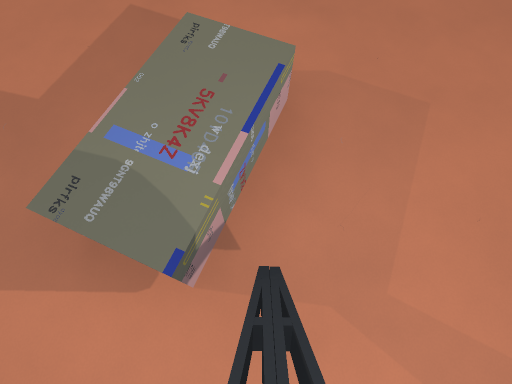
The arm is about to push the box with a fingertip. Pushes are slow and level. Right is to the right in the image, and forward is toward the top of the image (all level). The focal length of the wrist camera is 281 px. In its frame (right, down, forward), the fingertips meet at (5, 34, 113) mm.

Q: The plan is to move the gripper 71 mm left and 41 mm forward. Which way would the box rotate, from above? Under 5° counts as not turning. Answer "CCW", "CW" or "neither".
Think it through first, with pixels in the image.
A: The push goes from (268, 275) to (111, 183).
In the image, it goes mostly left.
The center of mass is at (189, 139). Projected to the push's height, it's at (191, 143).
The push's line passes below the center of mass.
Pushing left, below the center of mass, turns it clockwise.
Answer: CW

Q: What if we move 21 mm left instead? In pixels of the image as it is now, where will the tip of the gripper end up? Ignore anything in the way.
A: (216, 275)
